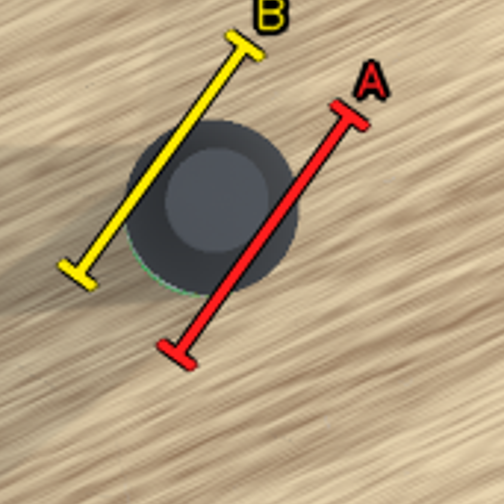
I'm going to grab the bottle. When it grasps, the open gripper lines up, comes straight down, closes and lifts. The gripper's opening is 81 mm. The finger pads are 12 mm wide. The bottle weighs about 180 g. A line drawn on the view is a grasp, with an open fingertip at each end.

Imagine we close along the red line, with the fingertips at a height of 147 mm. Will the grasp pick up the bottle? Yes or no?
No
